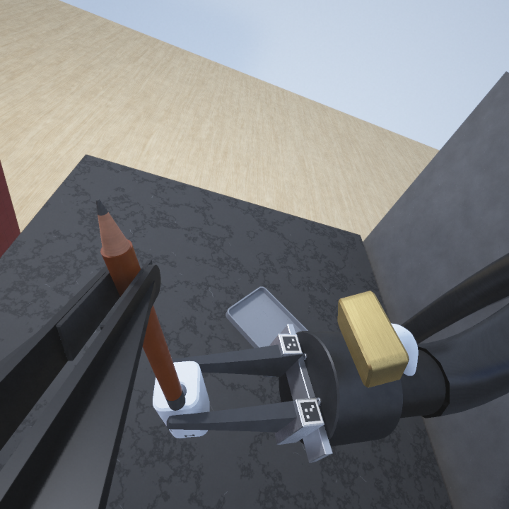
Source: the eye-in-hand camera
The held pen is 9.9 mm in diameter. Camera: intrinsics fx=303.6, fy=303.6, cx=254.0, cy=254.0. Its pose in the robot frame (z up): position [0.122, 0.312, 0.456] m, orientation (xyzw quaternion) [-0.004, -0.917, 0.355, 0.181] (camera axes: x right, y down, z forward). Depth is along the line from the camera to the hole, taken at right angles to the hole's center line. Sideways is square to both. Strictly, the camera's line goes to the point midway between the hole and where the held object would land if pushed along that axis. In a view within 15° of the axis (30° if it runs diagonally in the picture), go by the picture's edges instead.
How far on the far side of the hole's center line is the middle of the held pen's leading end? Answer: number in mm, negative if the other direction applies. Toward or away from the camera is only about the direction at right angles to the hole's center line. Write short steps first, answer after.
Leading end at [177, 402], hole at [177, 391]
Gap along the axis ≈ 7.0 mm
Pushed straight in, it lands at [179, 406]
Its miss has a component of 13.8 px to the near side
Scale that way ≈ 1.57 px/mm
Offset = 13.8 / 1.57 = 8.8 mm
=> -8.8
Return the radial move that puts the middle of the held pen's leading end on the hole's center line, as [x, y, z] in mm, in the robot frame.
[1.3, -9.0, -1.1]
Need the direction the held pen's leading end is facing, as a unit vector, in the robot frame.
[-0.32, 0.13, -0.94]
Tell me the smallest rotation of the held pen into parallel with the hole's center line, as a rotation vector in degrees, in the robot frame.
[-4, 0, 1]
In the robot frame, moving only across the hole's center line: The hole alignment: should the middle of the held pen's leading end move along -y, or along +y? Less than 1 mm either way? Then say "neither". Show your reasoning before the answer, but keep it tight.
Move right ≈ 2.6 mm, along [-0.86, -0.45, 0.26]
Move to the far side ≈ 8.8 mm, along [0.40, -0.89, -0.20]
y: 2.6 × -0.45 + 8.8 × -0.89 = -9.0 mm
=> -y
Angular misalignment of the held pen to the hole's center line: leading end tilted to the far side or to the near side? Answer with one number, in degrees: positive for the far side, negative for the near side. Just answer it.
-3
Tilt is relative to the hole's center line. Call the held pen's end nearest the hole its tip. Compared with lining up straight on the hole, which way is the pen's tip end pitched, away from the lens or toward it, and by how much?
Toward the lens, 3°
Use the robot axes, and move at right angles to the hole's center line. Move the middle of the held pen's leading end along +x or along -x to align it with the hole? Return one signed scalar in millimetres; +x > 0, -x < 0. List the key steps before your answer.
Move right ≈ 2.6 mm, along [-0.86, -0.45, 0.26]
Move to the far side ≈ 8.8 mm, along [0.40, -0.89, -0.20]
x: 2.6 × -0.86 + 8.8 × 0.4 = 1.3 mm
=> 1.3
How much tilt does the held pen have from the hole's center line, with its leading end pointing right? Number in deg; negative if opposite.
-2
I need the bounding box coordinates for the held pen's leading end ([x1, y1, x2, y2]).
[170, 395, 184, 409]
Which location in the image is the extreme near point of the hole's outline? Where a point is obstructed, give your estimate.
[181, 399]
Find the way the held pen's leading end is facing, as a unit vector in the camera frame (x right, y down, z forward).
[0.00, 0.75, 0.66]
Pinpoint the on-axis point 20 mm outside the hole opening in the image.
[171, 378]
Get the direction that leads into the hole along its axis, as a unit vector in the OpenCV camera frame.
[0.00, 0.71, 0.71]
